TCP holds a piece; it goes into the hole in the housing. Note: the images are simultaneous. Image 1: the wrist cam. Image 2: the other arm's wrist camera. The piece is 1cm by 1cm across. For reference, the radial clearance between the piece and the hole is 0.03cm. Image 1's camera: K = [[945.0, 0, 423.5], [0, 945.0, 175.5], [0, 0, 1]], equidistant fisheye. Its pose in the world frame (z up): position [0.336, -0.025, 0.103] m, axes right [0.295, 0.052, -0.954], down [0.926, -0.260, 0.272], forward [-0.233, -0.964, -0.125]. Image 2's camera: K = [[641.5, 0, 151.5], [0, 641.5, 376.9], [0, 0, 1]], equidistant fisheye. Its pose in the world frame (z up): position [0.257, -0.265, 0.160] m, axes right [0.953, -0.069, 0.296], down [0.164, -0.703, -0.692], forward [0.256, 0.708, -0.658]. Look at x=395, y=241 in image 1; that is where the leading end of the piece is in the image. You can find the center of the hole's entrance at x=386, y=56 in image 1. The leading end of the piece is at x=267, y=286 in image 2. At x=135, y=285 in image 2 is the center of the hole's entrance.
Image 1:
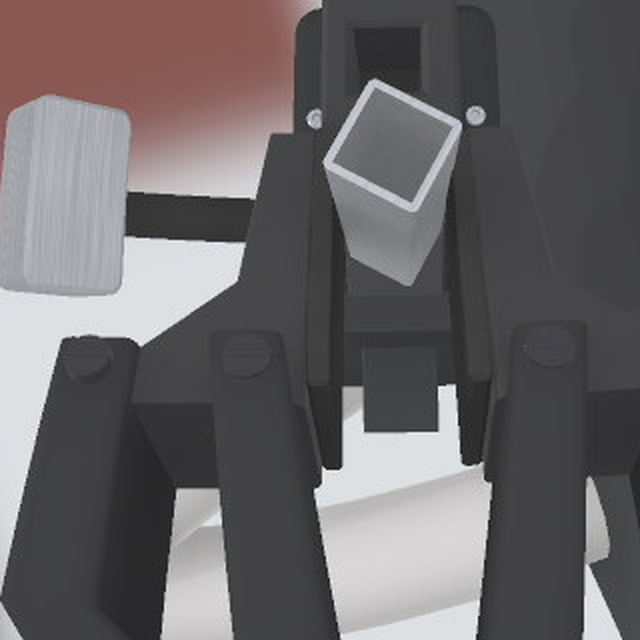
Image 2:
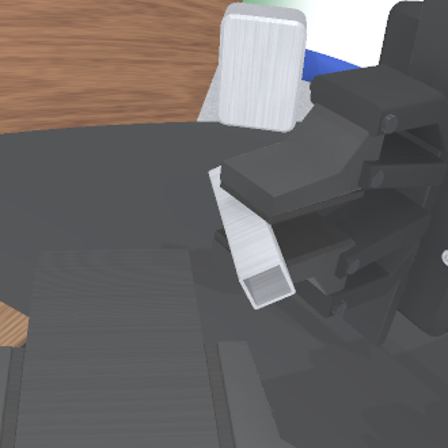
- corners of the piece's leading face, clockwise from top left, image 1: x=381, y=195, x=442, y=226, x=410, y=288, x=348, y=255
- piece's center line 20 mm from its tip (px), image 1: x=394, y=210
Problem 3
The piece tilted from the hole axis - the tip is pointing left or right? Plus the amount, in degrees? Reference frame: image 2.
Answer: 1° right
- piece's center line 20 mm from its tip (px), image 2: x=250, y=234
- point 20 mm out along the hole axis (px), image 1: x=382, y=1
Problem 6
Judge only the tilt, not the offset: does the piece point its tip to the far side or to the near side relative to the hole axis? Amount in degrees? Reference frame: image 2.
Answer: 1° to the near side
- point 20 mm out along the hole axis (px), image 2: x=132, y=231
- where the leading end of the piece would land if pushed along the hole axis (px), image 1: x=395, y=242
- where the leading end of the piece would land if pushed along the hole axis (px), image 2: x=268, y=288
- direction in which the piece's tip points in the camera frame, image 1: [-0.02, 0.26, 0.97]
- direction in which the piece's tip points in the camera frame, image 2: [0.07, 0.72, -0.69]
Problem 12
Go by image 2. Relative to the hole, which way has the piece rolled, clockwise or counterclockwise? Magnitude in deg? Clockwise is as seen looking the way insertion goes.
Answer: 29° clockwise
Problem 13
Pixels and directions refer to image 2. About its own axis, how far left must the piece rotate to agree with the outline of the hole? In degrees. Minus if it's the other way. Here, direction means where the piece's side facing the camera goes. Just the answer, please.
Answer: -29
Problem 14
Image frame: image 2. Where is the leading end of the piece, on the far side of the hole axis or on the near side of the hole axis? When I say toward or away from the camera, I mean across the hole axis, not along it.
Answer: far side
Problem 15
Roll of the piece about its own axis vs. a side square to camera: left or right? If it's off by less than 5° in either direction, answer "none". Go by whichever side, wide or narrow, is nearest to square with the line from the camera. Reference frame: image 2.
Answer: left
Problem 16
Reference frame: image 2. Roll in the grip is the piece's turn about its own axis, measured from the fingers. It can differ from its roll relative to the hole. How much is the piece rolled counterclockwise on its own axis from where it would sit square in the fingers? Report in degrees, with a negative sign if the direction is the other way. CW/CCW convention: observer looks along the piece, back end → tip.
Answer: -30
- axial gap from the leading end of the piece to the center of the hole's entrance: 0.08 cm
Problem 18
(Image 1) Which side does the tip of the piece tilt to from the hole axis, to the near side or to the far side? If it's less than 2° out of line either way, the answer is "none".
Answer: none
